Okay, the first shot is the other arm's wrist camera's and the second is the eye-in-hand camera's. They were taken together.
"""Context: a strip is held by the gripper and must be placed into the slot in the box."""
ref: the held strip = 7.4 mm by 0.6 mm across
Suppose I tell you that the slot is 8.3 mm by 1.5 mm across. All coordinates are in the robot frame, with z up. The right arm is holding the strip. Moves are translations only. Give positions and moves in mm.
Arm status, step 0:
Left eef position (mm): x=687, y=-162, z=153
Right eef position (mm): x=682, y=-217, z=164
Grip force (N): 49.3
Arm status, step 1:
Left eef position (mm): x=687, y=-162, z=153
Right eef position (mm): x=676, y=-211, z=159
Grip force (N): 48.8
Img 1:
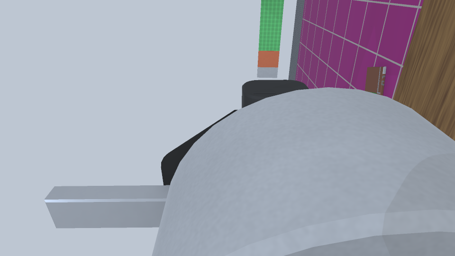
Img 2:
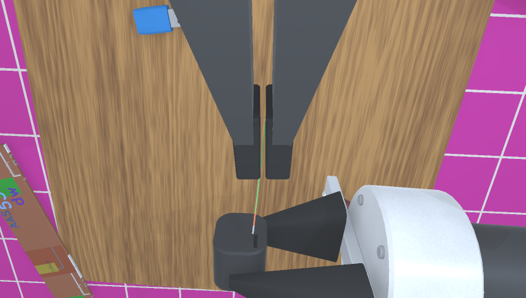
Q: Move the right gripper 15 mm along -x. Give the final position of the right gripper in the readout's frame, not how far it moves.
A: x=661, y=-211, z=159
